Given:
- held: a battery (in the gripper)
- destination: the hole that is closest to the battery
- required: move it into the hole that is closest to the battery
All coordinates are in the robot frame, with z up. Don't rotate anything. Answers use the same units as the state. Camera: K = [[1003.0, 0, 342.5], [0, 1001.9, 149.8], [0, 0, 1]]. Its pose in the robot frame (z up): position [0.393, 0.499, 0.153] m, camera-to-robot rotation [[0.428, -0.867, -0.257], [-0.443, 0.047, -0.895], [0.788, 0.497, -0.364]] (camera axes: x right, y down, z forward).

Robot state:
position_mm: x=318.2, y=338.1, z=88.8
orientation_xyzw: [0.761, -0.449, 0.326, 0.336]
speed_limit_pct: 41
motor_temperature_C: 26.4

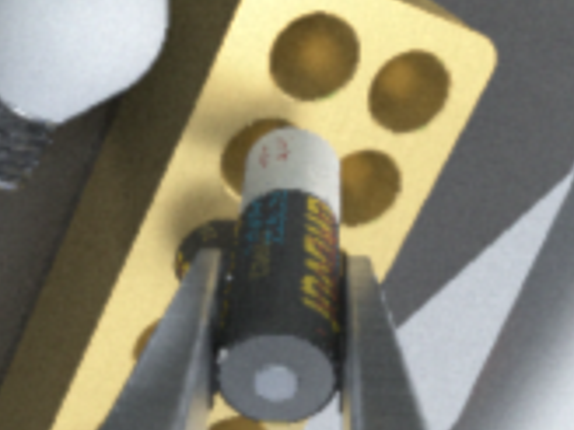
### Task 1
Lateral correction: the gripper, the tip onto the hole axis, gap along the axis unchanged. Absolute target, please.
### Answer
x=314.4, y=339.7, z=87.6
